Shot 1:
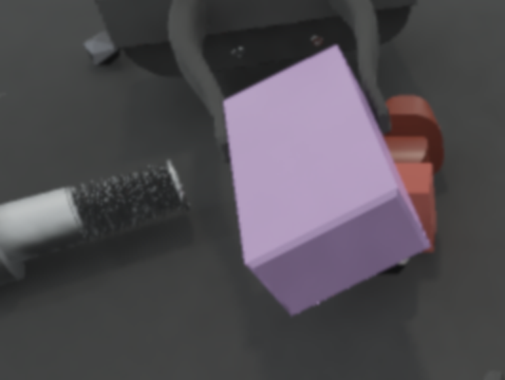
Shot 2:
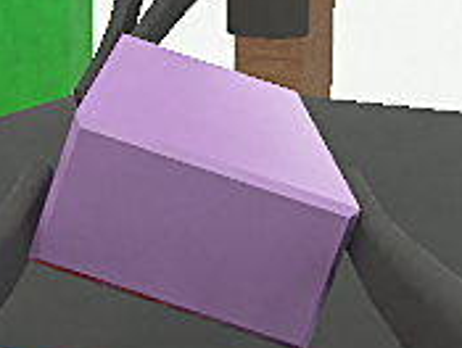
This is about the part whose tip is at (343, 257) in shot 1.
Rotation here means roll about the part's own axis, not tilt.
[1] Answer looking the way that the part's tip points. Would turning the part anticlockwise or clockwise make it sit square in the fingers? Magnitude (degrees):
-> anticlockwise, 17.9°

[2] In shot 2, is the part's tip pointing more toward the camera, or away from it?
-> away

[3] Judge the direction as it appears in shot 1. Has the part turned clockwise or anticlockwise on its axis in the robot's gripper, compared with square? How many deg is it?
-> anticlockwise, 17.9°

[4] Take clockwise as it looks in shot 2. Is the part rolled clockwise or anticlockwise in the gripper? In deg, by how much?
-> clockwise, 17.9°

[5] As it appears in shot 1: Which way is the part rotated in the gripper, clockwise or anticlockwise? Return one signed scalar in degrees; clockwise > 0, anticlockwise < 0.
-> -17.9
